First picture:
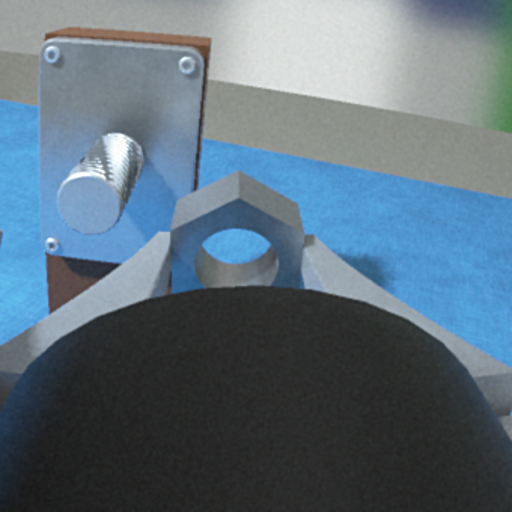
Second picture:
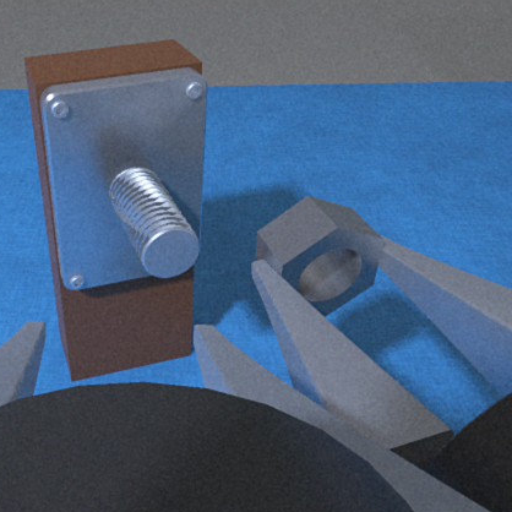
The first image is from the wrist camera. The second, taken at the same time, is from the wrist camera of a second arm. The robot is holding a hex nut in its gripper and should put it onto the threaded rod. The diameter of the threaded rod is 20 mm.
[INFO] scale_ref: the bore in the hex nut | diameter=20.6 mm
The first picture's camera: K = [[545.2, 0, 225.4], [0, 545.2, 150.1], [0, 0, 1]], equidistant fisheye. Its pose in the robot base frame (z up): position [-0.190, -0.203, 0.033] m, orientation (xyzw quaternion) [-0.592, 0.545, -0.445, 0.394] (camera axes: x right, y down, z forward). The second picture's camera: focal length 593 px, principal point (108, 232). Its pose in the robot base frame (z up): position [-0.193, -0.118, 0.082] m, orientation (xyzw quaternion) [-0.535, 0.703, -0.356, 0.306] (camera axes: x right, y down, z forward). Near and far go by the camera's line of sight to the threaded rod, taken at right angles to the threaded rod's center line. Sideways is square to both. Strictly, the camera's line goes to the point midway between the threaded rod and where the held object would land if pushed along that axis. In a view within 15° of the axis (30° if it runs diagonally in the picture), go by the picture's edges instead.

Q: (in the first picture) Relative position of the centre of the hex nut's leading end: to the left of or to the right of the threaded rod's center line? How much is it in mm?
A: Right, 41.6 mm
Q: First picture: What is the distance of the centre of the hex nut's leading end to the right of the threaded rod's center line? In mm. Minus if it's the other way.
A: 41.6
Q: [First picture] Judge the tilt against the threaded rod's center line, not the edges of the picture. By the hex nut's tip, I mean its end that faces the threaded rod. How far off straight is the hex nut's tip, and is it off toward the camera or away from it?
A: 3°, toward the camera
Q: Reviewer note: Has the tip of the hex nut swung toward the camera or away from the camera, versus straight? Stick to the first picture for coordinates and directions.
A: The tip has swung 3° toward the camera.
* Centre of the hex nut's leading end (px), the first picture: (236, 232)
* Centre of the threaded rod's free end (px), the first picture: (88, 205)
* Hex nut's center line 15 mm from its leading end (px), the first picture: (236, 261)
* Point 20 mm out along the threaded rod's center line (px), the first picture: (69, 236)
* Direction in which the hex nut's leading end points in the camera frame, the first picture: [0.02, -0.35, 0.94]
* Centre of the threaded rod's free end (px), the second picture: (171, 254)
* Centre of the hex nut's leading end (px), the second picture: (301, 242)
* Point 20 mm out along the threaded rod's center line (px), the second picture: (194, 293)
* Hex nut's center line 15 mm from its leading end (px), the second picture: (326, 271)
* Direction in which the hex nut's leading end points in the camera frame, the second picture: [-0.24, -0.58, 0.78]
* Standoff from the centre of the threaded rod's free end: 5.0 mm
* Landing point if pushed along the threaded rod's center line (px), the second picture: (294, 233)
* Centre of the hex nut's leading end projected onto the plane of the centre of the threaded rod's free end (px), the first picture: (236, 224)
